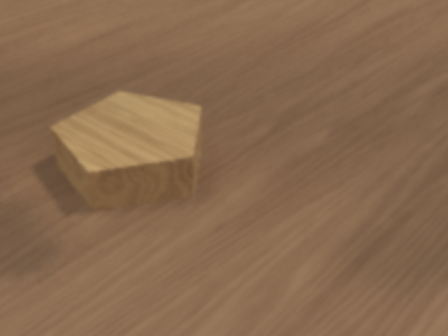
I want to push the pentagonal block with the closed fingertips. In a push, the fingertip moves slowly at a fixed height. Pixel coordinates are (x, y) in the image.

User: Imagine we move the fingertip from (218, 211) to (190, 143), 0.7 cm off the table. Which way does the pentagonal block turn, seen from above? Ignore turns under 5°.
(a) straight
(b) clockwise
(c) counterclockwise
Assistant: c

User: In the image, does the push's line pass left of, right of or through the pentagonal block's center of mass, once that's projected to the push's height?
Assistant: Right of it

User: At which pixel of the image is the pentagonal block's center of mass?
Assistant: (132, 147)

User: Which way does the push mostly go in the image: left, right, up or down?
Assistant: up
